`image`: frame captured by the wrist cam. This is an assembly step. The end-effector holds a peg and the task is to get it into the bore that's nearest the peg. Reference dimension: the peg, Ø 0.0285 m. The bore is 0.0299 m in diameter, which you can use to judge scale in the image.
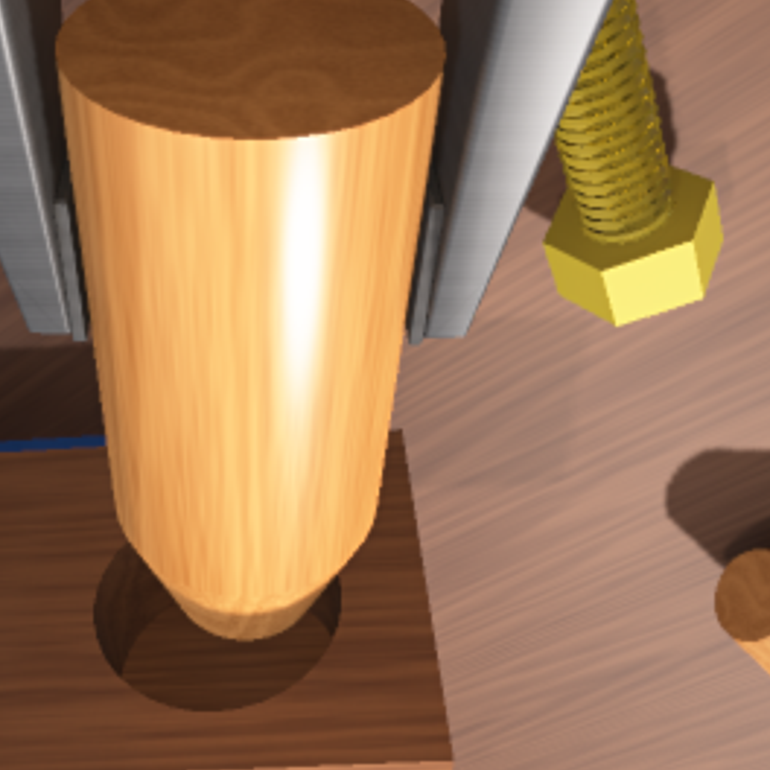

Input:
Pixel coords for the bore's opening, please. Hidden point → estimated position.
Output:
(217, 598)
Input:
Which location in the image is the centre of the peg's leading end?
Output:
(245, 579)
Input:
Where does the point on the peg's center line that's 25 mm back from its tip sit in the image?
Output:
(246, 436)
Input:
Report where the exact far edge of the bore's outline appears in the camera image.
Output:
(204, 504)
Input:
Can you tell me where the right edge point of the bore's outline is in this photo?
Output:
(339, 578)
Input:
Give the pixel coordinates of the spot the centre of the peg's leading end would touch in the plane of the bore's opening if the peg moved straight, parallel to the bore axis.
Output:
(245, 583)
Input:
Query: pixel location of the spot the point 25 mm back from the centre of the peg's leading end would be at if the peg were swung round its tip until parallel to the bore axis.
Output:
(226, 437)
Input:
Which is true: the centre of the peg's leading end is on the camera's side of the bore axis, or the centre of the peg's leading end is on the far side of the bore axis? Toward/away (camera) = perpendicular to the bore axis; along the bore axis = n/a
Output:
Far side
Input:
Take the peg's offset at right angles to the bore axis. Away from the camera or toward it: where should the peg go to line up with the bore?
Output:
Toward it
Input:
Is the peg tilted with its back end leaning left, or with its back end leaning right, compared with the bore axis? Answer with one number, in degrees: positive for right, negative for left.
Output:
+5
